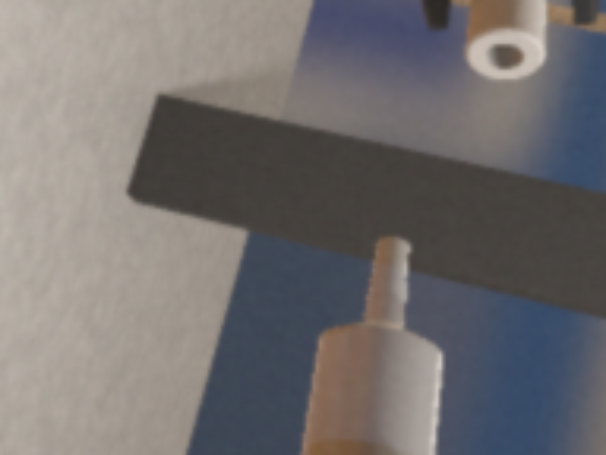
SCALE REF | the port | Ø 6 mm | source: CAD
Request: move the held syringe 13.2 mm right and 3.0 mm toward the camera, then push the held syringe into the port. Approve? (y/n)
No. Tilt the held syringe's rear end 3 degrees toward the camera, pivoting on its tip. Then make that move, and push it straight in.
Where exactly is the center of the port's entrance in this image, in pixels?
[504, 56]
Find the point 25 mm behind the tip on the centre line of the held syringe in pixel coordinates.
[371, 422]
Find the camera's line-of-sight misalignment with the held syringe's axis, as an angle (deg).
63 degrees
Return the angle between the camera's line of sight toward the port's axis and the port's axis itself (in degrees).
49 degrees
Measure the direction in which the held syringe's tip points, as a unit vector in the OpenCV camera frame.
[0.18, -0.83, 0.53]
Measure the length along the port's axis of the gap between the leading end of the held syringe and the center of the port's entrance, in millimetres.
33.1 mm
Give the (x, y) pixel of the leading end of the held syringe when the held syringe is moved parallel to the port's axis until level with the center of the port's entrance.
[416, 62]
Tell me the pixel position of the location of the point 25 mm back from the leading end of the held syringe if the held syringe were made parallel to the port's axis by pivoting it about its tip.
[370, 419]
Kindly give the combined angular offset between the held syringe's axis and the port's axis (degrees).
3 degrees
